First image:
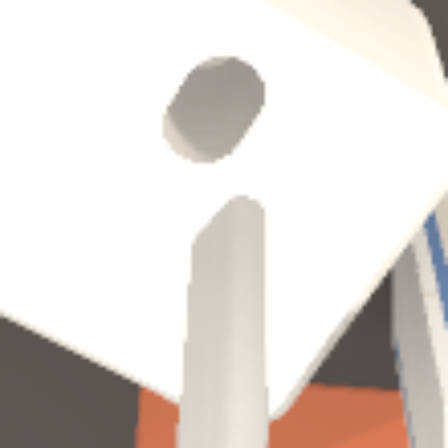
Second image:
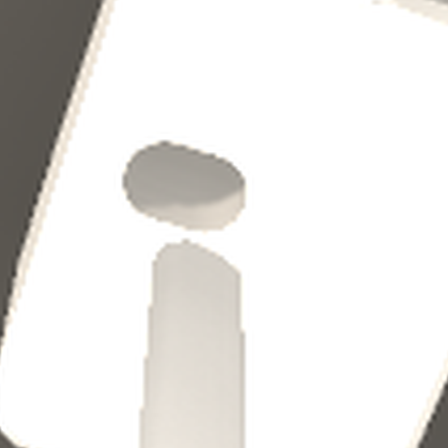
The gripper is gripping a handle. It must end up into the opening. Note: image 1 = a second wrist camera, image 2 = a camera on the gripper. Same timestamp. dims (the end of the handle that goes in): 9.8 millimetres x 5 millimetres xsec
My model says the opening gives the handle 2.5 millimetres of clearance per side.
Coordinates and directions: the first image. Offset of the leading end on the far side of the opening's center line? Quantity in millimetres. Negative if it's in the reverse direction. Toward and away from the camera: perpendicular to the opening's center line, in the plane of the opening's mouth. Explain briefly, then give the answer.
The first image: leading end at [229, 218], opening at [213, 110]
The second image: leading end at [198, 258], opening at [185, 187]
Let g be the gap along the axis, d the offset away from the first image's camera, and s the offset to the right in the first image
s ≈ 1.7 mm
In the first image it looks 11.9 mm out along the axis: 0.36 g + 0.93 d - 0.01 s = 11.9
In the second image it looks 7.4 mm out along the axis: 0.35 g - 0.24 d - 0.91 s = 7.4
Solving: g = 27.1 mm, d = 2.3 mm
Final answer: 2.3
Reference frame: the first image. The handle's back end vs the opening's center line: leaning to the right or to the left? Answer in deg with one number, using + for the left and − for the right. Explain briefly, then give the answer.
Leading end at [229, 218]
30 mm back along its center line: [224, 342]
If it were straight, that would be at [230, 346]
The difference has a component of 5.8 px to the left
At about 10.47 px/mm, that's 5.8 / 10.47 = 0.6 mm
Its back end leans asin(0.6 / 30) = 1° that way, so its leading end points to the right
Final answer: 1
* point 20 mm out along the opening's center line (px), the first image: [213, 173]
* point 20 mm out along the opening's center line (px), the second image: [183, 251]
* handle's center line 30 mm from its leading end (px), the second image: [194, 388]
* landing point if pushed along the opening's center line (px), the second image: [200, 170]
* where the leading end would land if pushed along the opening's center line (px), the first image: [228, 126]
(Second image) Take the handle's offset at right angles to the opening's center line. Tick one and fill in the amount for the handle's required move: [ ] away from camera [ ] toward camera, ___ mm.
Away from camera, 2.2 mm
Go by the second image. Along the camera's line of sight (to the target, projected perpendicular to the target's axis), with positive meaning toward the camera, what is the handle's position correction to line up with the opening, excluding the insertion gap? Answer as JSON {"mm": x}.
{"mm": -2.2}
